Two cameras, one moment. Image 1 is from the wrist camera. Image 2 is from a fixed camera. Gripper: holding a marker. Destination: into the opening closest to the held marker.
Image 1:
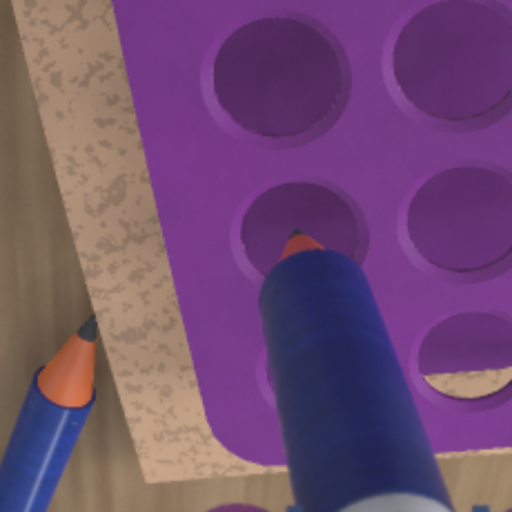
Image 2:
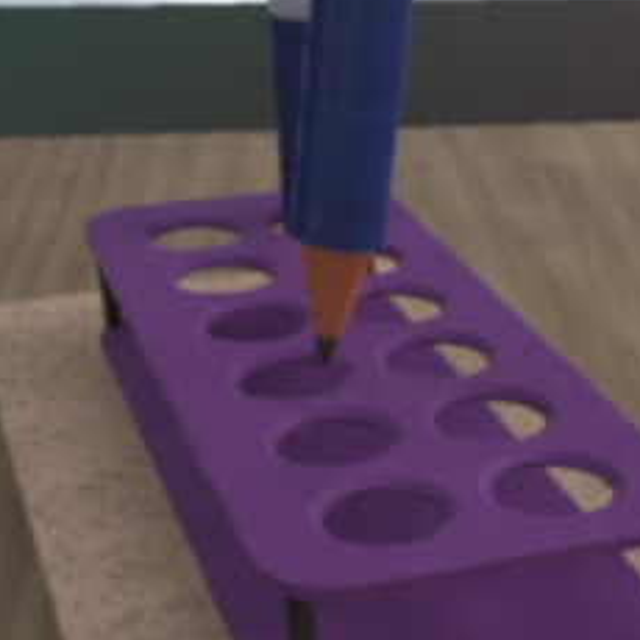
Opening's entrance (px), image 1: [299, 239]
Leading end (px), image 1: [296, 233]
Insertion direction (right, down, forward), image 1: [0.00, -0.65, 0.76]
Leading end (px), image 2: [324, 363]
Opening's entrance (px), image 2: [333, 435]
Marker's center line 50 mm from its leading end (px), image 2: [351, 101]
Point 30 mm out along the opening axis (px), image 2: [325, 289]
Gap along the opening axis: 12.1 mm
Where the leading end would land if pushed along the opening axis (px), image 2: [327, 420]
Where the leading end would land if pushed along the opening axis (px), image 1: [298, 205]

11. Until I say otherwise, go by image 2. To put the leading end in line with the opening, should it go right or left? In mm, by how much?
Right, 1.0 mm

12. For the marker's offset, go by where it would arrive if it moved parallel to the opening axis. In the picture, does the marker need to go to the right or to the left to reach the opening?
It needs to go to the right.

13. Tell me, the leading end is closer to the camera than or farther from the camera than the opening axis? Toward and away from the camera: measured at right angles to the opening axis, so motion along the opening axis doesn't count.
Farther

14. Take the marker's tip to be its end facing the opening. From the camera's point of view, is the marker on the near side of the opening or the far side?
The far side.

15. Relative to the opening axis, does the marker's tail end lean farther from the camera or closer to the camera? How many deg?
Farther, 2.9°

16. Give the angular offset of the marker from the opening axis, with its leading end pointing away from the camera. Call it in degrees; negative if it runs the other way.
-2.9

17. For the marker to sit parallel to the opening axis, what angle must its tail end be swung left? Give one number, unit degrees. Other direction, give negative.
+8.6

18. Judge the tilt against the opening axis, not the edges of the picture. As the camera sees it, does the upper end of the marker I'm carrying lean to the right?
Yes

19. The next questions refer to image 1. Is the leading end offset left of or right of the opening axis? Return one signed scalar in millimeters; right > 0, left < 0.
-0.6

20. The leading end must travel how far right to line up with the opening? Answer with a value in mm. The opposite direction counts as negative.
+0.6

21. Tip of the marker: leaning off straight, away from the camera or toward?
Away

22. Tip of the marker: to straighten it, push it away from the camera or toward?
Toward
